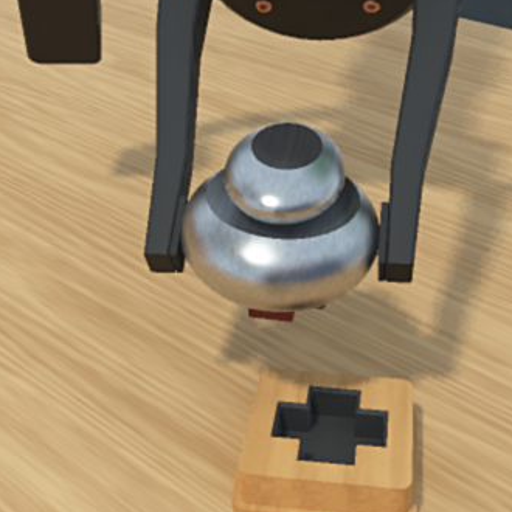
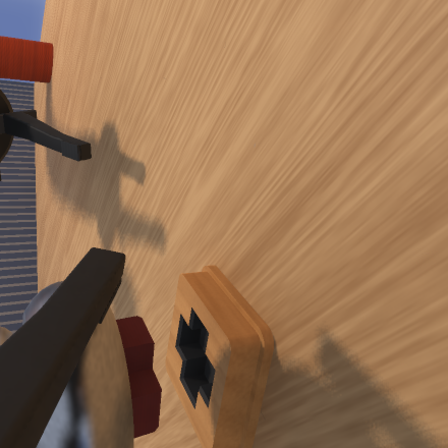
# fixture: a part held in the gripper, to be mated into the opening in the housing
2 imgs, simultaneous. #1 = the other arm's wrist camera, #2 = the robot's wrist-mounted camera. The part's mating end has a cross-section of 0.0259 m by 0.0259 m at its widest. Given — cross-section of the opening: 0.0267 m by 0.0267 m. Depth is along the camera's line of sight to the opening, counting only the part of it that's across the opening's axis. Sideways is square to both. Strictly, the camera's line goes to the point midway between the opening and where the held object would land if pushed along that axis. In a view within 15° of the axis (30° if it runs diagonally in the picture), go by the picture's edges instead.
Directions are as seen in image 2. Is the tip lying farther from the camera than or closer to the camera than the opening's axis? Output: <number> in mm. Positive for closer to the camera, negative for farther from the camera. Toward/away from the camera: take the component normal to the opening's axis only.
25.7

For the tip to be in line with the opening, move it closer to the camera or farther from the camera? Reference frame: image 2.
Farther

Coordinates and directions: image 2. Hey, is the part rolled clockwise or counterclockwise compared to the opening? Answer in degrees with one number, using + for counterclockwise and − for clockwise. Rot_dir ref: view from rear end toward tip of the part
1

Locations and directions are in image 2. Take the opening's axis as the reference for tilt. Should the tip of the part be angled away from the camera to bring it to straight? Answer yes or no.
yes

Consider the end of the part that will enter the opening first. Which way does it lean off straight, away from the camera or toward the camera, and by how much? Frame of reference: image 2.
Toward the camera, 2°

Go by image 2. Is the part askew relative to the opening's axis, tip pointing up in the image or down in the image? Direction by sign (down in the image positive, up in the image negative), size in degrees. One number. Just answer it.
-2

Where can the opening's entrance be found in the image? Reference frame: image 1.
(330, 423)

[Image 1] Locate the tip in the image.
(276, 292)

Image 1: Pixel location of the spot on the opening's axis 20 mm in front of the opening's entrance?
(333, 360)

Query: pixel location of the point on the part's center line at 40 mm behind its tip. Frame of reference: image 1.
(286, 148)

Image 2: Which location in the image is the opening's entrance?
(193, 357)

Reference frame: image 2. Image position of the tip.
(144, 371)

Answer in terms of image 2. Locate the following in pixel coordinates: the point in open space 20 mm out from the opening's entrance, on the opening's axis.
(135, 368)

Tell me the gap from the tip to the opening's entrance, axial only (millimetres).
25.0 mm

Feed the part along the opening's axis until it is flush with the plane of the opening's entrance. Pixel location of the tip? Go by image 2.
(229, 354)

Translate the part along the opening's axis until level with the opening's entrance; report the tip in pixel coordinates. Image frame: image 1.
(275, 370)
